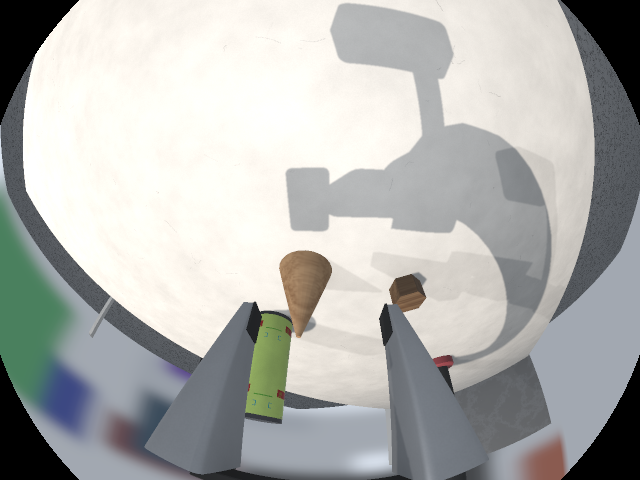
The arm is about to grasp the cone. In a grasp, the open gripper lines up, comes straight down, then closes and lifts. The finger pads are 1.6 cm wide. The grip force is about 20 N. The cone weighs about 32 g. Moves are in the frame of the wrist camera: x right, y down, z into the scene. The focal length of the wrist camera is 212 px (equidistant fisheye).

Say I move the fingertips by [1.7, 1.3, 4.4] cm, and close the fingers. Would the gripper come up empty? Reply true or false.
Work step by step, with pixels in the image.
Open fingertips: [297, 308] and [386, 307]
Their height above the table: 5.1 cm
Way in: a finger hits the cone at [296, 333].
Answer: true
